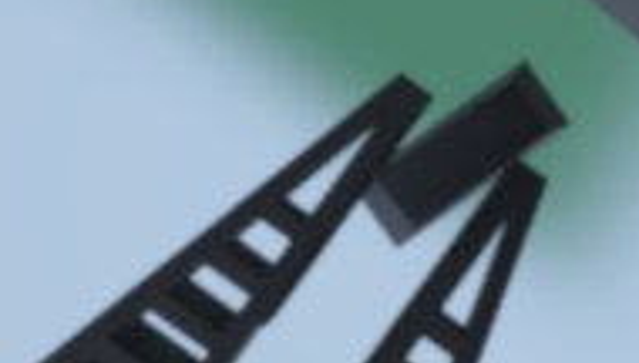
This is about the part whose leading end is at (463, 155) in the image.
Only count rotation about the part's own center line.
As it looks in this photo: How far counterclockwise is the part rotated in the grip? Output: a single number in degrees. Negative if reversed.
-18
